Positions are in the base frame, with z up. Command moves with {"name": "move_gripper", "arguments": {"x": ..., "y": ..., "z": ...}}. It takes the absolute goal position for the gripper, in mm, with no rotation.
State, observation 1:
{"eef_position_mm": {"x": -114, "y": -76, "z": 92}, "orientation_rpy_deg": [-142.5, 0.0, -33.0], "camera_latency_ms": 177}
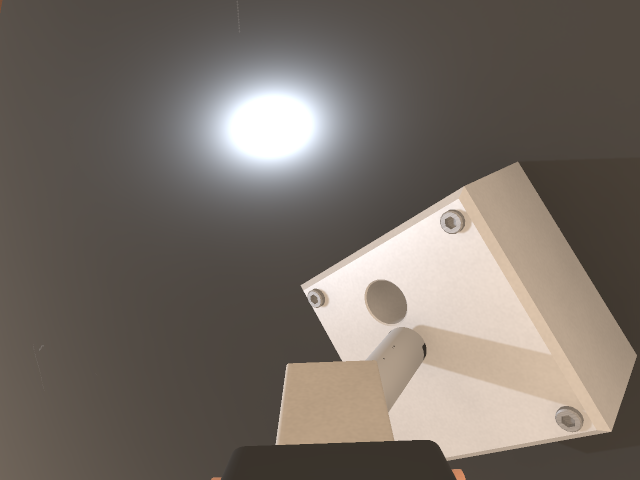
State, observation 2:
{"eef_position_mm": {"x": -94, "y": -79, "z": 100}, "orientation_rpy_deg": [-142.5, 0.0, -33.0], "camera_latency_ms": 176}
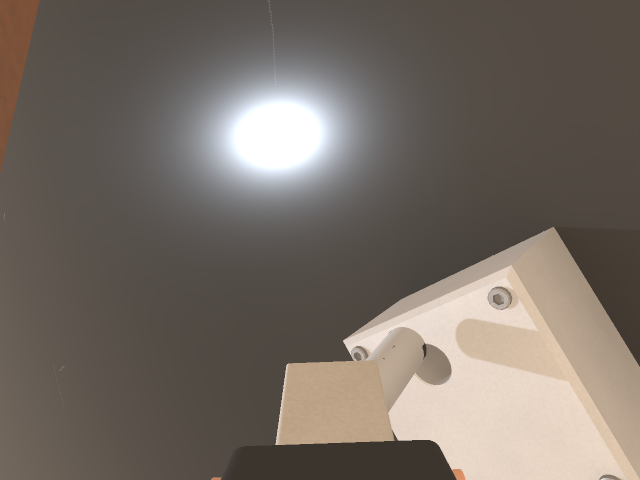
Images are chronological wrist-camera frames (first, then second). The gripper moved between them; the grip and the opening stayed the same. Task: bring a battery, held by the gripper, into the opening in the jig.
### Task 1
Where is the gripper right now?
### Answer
{"x": -94, "y": -79, "z": 100}
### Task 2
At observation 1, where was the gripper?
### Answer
{"x": -114, "y": -76, "z": 92}
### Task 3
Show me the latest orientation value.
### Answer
[-142.5, 0.0, -33.0]
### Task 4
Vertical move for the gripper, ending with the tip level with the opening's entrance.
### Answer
{"name": "move_gripper", "arguments": {"x": -94, "y": -79, "z": 89}}
